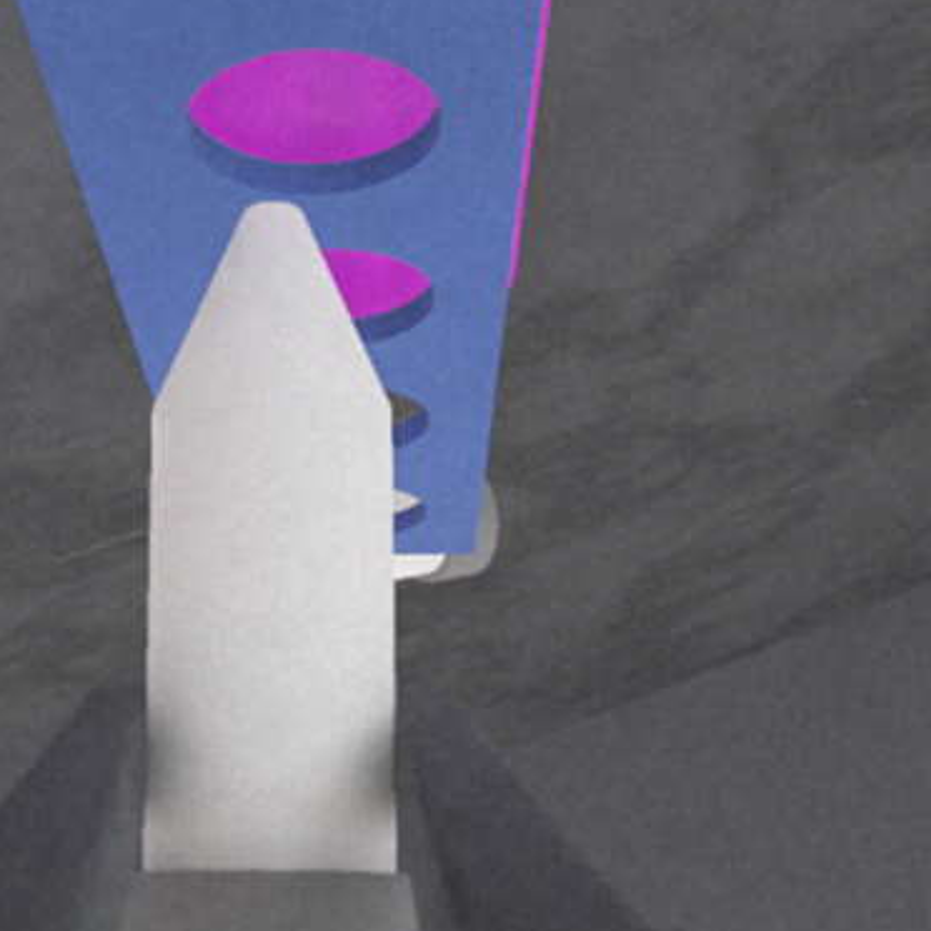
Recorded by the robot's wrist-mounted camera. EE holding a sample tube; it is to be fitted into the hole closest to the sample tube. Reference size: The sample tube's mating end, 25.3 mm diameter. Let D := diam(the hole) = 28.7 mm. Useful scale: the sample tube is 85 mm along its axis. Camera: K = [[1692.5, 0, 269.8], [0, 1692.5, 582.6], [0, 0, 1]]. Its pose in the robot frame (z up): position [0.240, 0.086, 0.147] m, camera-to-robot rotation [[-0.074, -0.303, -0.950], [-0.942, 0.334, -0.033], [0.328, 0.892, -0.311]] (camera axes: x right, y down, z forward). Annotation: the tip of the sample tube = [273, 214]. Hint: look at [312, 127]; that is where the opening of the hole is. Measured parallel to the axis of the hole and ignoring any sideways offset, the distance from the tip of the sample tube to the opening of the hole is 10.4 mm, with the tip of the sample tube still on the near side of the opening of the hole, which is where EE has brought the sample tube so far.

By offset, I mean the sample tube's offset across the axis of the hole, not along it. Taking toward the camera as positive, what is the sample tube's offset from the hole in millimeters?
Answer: -0.9 mm
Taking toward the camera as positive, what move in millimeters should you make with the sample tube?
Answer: 0.9 mm
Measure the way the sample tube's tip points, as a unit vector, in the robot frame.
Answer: [0.09, -0.34, -0.94]
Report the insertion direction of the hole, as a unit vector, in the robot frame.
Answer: [0.00, -0.33, -0.94]
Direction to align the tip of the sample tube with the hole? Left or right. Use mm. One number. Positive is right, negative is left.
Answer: 4.4
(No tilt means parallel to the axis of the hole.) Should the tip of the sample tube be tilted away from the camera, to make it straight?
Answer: Yes
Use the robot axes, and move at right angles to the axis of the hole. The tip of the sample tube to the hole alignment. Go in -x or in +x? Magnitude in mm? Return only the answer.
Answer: +x, 0.6 mm
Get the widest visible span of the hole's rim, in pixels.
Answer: 258 px
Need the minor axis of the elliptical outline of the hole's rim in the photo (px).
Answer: 144 px
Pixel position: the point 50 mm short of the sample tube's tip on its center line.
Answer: [270, 664]
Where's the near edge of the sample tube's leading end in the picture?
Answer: [272, 202]
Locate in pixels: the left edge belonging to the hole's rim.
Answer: [184, 128]
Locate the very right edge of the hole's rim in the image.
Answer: [441, 126]
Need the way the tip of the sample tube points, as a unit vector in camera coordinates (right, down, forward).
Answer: [0.01, -0.98, 0.22]
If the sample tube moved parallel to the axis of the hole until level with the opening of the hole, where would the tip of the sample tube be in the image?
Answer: [272, 132]
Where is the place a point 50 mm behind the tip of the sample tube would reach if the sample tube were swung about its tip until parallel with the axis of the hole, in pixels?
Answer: [273, 654]
